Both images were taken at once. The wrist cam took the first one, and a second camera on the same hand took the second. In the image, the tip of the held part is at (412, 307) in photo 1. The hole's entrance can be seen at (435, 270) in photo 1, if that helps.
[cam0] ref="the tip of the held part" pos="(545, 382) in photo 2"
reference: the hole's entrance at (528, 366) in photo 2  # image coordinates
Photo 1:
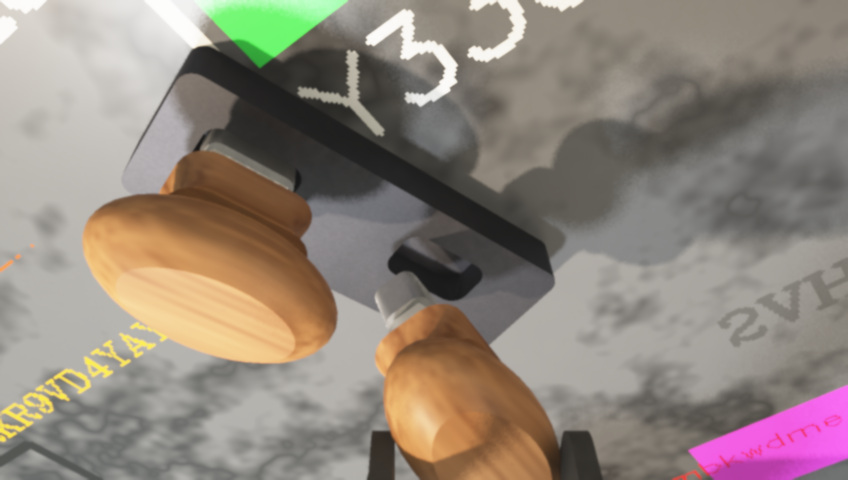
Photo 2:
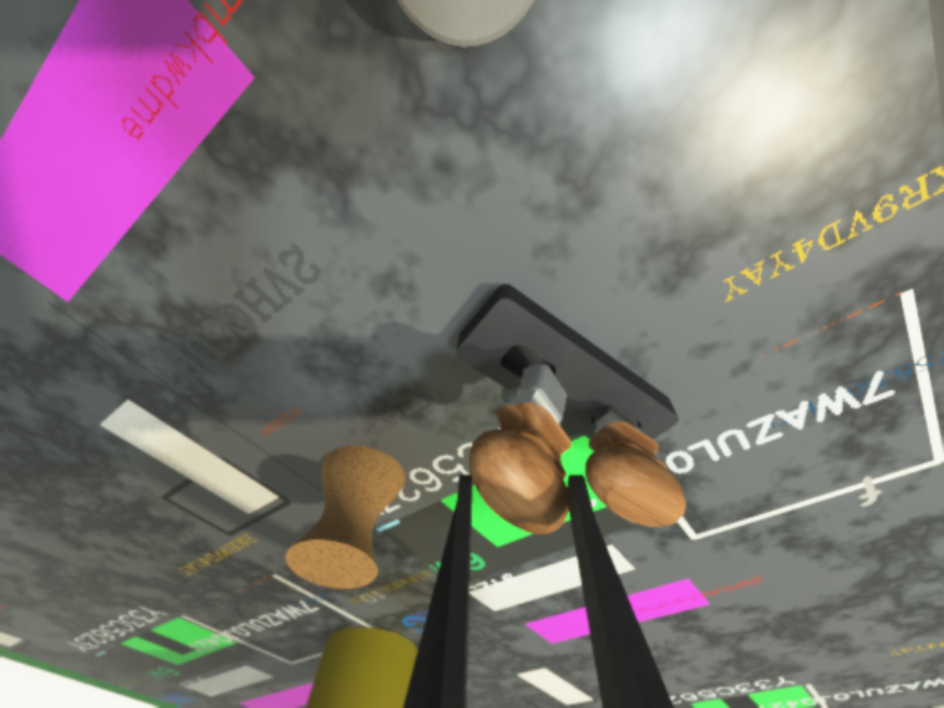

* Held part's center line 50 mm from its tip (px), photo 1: (494, 470)
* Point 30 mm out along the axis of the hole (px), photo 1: (444, 371)
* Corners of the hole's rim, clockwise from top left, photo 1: (413, 231), (489, 273), (455, 305), (380, 267)
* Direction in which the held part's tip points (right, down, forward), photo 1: [-0.27, -0.44, 0.86]
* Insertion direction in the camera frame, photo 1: [-0.04, -0.63, 0.78]
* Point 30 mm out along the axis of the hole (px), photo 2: (532, 419)
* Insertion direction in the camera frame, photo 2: [0.04, -0.58, 0.81]
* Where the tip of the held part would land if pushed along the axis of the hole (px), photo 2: (543, 364)
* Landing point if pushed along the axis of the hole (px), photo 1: (410, 273)
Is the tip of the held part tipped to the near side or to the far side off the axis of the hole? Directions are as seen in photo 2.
Near side
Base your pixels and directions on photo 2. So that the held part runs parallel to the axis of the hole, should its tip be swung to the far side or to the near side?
Far side
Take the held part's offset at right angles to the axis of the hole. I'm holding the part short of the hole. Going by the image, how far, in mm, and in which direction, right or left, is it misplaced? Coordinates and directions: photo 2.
6 mm, right
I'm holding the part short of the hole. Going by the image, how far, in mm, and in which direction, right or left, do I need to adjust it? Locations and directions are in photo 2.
6 mm, left
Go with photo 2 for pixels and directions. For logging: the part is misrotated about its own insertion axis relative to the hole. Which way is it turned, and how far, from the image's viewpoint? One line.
clockwise 23 degrees
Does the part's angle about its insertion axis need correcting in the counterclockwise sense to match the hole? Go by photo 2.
Yes.
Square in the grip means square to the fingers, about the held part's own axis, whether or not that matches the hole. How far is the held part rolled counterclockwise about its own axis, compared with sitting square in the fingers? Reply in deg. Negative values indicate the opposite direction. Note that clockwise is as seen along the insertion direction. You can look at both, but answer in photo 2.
33
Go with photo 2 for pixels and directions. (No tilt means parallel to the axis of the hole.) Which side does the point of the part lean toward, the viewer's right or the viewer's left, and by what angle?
The viewer's right, 15°
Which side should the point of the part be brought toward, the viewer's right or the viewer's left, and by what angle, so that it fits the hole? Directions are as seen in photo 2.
The viewer's left, 15°
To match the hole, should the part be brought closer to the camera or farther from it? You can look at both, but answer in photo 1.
Closer
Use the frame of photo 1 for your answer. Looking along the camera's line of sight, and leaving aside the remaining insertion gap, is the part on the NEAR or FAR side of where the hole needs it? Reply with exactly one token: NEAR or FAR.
FAR
